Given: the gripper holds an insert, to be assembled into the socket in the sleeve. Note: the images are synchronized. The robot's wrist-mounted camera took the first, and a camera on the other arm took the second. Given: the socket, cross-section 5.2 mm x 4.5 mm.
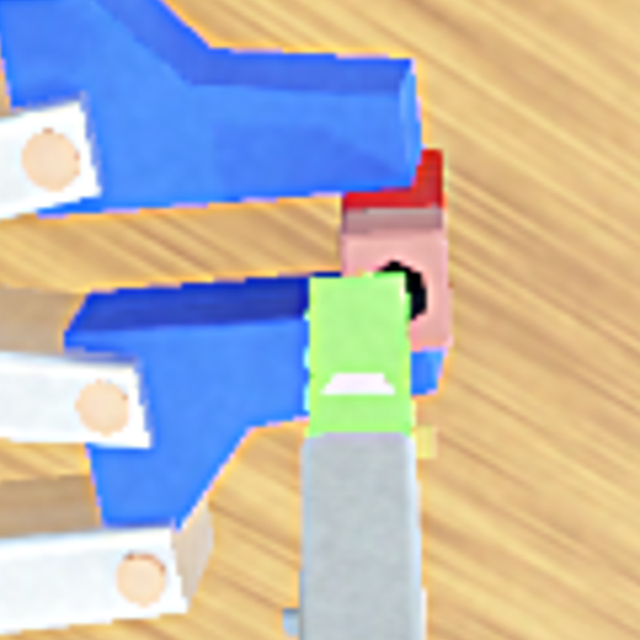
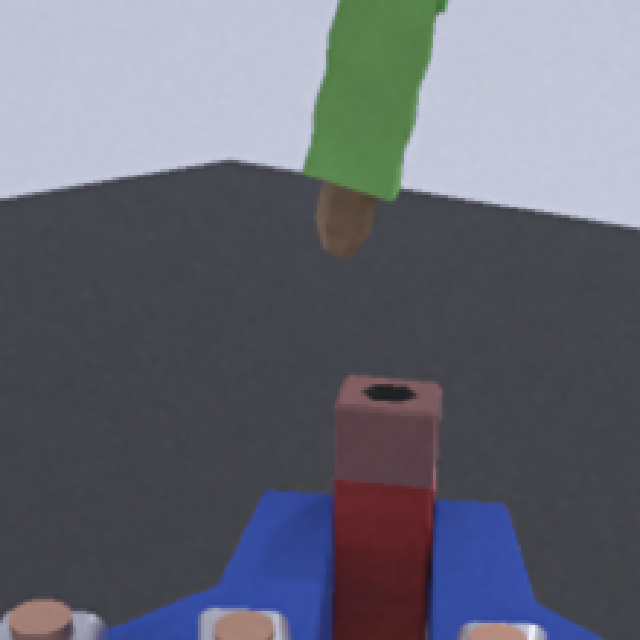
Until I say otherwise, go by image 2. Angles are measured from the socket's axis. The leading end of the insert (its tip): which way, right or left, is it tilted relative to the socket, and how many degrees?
Left, 11°
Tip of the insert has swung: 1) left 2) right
1
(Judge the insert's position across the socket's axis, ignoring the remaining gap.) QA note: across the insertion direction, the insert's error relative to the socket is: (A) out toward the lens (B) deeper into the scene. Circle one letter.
A
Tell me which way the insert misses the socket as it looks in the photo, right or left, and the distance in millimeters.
Left, 5 millimeters
